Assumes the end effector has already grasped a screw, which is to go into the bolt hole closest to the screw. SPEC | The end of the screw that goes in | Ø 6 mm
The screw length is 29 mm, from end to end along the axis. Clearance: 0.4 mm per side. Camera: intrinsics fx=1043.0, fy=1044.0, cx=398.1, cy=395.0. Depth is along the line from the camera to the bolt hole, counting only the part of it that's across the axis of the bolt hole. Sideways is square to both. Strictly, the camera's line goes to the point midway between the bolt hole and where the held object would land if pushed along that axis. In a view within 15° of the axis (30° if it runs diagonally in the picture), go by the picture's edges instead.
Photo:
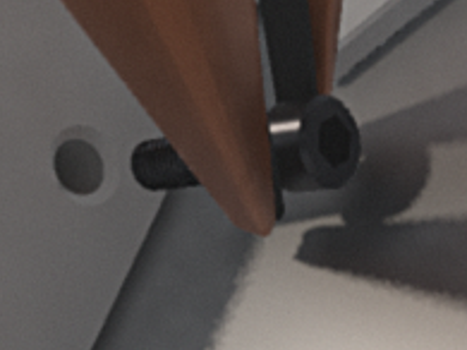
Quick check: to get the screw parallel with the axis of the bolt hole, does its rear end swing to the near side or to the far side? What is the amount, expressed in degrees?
Near side, 4.0 degrees

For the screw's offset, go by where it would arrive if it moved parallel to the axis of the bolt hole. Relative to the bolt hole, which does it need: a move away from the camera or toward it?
toward

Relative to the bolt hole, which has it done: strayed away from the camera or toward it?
away

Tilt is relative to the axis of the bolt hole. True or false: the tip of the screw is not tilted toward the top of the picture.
False

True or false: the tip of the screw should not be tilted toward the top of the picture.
True
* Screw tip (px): [149, 166]
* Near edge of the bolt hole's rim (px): [61, 171]
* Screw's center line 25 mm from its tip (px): [305, 145]
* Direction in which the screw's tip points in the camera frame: [-0.78, -0.05, 0.62]
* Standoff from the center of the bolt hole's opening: 10 mm
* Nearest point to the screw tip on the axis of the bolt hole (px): [130, 152]
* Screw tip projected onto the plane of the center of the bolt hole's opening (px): [104, 177]
